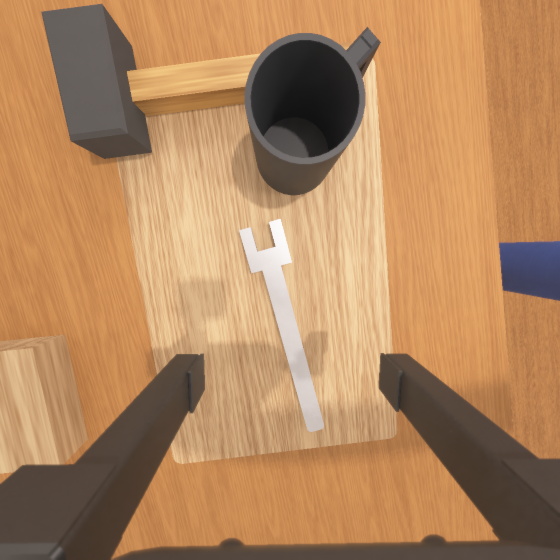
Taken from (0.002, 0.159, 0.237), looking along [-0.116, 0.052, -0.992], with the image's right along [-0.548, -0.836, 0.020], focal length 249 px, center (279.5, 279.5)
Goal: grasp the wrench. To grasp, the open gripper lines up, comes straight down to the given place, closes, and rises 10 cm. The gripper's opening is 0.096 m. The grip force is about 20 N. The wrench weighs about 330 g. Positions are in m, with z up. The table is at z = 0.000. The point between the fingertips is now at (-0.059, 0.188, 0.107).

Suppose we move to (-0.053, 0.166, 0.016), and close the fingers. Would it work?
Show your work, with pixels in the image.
Open fingertips: (249, 303) and (354, 303)
Their height above the table: 0.016 m
Way in: clear.
Between the pads: nothing. They close 0.006 m short of it.
Answer: No.
